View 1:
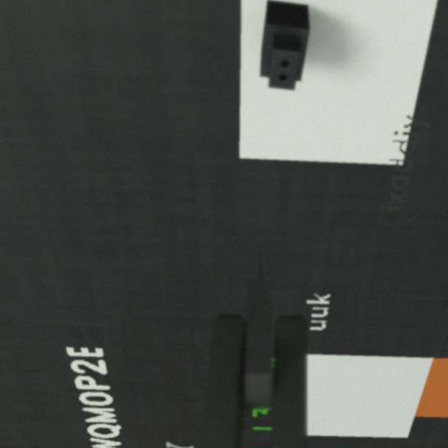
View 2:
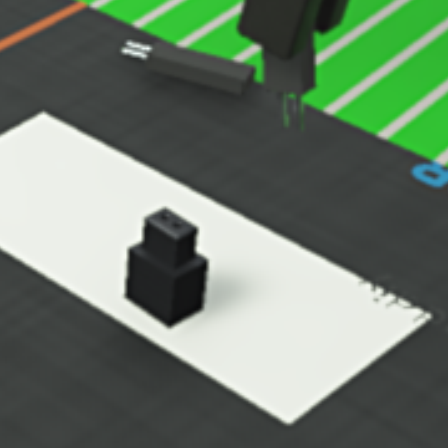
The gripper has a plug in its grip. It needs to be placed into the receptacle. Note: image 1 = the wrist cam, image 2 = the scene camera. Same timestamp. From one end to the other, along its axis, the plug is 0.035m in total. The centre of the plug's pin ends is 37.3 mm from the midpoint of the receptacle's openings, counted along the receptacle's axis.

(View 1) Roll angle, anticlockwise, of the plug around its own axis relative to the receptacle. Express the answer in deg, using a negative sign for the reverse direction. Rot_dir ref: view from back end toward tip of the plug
+8
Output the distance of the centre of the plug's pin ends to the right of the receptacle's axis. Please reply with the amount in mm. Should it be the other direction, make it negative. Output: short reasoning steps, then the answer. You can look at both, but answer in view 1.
Tip at (259, 273), receptacle at (284, 71)
Gap along the axis ≈ 37.3 mm
Pushed straight in, it lands at (263, 168)
Its miss has a component of 19.0 px to the left
Scale that way ≈ 4.15 px/mm
Offset = 19.0 / 4.15 = 4.6 mm
Answer: -4.6
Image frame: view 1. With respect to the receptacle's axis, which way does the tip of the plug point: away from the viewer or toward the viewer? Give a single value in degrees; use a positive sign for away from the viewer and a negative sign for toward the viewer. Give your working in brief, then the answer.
If it were straight, the plug would be seen about 46° from end-on
It's seen about 34° from end-on
Its back end leans 46 - 34 = 12° toward the viewer, so its tip points away from the viewer
Answer: +12
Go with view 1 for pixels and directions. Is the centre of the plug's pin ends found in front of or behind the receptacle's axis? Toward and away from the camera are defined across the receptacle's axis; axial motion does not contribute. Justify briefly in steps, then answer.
View 1: tip at (259, 273), receptacle at (284, 71)
View 2: tip at (291, 127), receptacle at (171, 220)
Let g be the gap along the axis, d the offset away from view 1's camera, and s the offset to the right in view 1
s ≈ -4.6 mm
In view 1 it looks 42.0 mm out along the axis: 0.48 g + 0.88 d + 0.03 s = 42.0
In view 2 it looks 18.6 mm out along the axis: 0.81 g - 0.34 d + 0.48 s = 18.6
Solving: g = 37.3 mm, d = 27.6 mm
Answer: Behind
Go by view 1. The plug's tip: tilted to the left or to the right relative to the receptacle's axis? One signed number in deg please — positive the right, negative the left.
-1
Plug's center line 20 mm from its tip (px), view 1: (259, 334)
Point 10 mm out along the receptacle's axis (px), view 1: (284, 94)
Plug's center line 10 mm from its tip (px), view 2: (289, 76)
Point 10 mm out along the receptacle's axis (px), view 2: (174, 181)
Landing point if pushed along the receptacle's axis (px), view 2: (268, 288)
